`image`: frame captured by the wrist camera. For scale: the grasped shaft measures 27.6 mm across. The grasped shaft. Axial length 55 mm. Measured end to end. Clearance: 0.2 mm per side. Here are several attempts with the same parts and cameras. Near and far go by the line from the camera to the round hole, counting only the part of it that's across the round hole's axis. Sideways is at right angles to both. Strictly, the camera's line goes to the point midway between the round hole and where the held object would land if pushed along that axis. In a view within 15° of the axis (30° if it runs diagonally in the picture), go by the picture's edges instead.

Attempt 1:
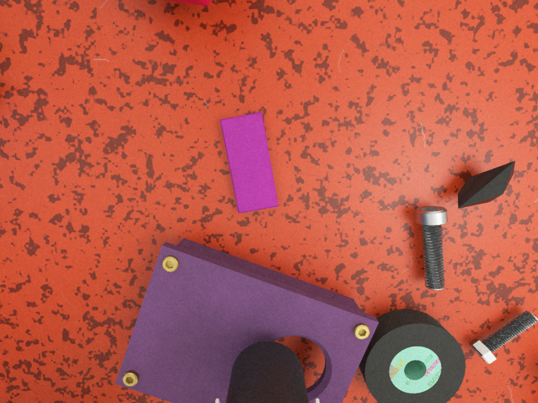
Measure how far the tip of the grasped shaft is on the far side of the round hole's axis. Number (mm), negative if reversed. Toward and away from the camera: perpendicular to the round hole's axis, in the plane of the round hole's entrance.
-4.6
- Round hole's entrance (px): (293, 370)
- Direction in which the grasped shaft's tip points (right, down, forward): [0.00, -0.06, 1.00]

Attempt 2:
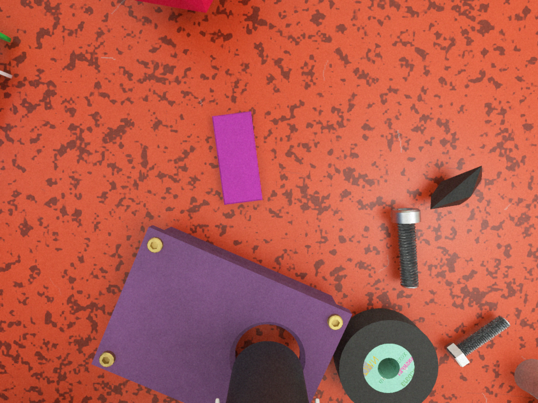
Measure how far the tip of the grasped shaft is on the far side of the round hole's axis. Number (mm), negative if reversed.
0.0
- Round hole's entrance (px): (267, 358)
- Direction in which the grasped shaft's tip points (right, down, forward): [0.00, -0.06, 1.00]

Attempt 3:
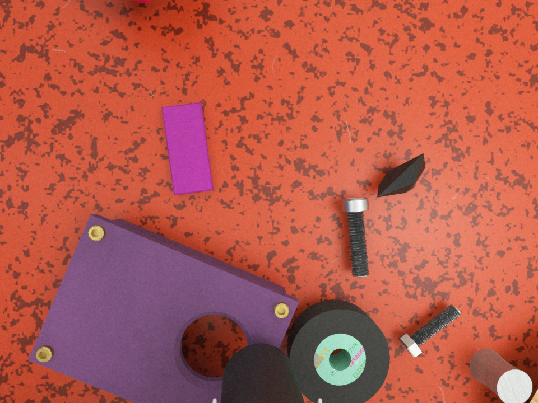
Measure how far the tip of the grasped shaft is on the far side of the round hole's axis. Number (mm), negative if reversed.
4.3
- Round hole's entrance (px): (213, 350)
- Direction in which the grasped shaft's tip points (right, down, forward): [-0.11, -0.01, 0.99]

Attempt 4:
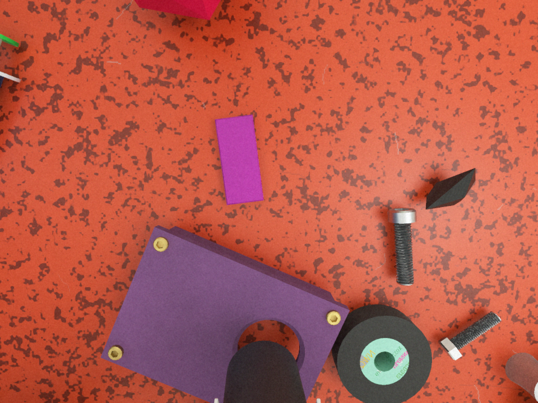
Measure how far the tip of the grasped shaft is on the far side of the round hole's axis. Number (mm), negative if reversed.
-1.3
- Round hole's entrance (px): (268, 352)
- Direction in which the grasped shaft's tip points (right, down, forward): [-0.06, -0.07, 1.00]

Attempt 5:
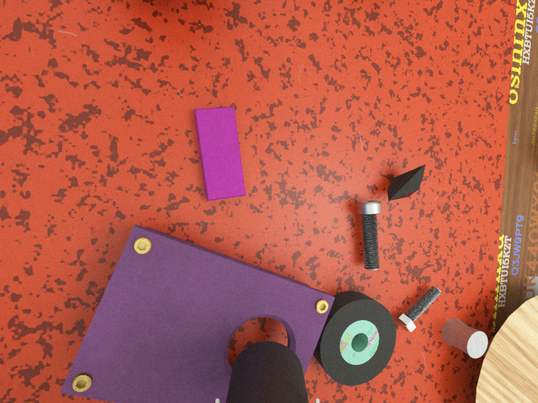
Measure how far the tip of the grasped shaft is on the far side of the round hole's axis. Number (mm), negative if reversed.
1.6
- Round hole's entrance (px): (261, 351)
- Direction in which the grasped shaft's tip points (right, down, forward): [0.00, -0.06, 1.00]

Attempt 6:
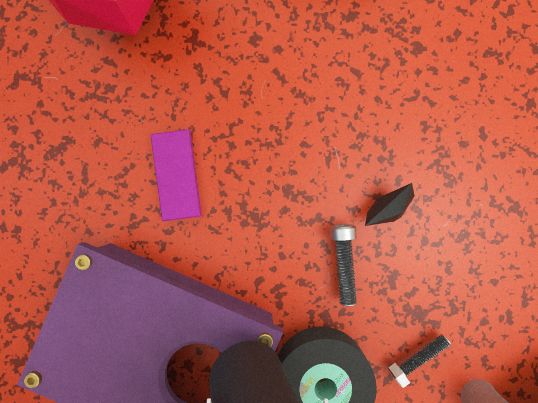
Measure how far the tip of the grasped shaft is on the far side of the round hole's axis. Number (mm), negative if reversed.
-12.0
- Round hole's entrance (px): (197, 379)
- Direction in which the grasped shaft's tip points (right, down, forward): [-0.26, -0.09, 0.96]

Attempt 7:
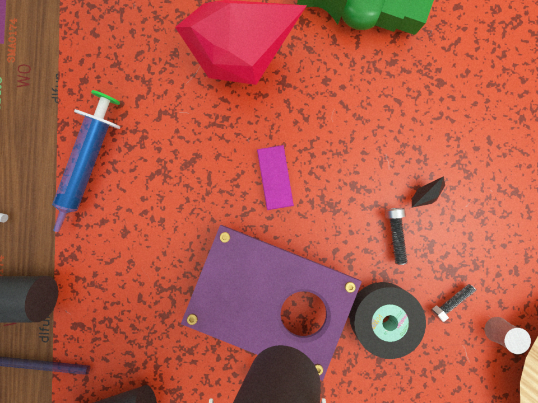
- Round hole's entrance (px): (304, 315)
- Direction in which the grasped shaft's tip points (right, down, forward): [0.21, 0.02, 0.98]

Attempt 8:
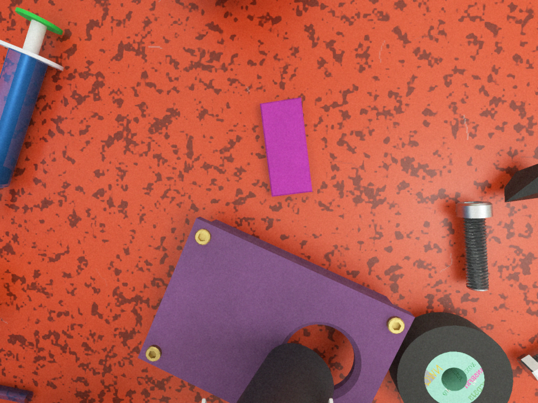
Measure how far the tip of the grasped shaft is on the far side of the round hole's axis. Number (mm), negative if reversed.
3.8
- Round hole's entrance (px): (319, 361)
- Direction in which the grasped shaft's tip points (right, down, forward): [0.35, -0.04, 0.93]
